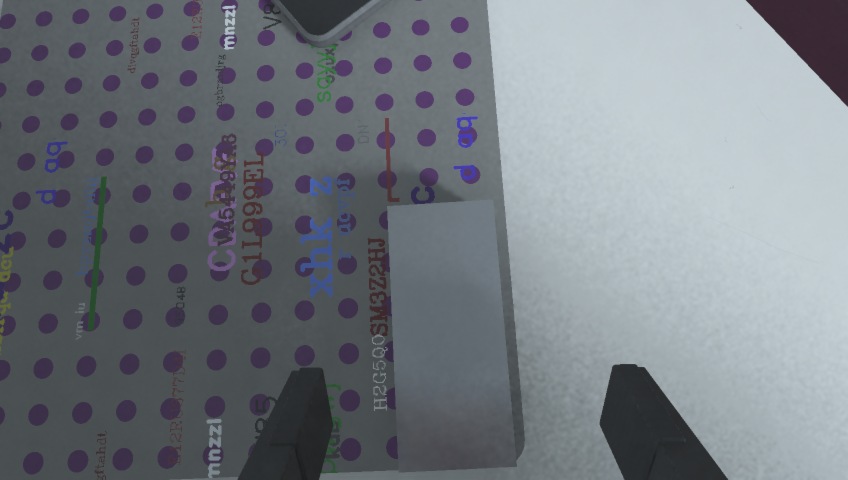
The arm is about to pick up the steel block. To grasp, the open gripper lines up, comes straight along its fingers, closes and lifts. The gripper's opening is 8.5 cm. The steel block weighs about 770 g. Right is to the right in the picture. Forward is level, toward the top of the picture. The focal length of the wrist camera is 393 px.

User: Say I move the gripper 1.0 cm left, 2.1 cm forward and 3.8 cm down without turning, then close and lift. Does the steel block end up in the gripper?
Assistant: Yes

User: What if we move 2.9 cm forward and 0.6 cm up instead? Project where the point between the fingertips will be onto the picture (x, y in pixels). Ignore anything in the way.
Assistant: [465, 300]
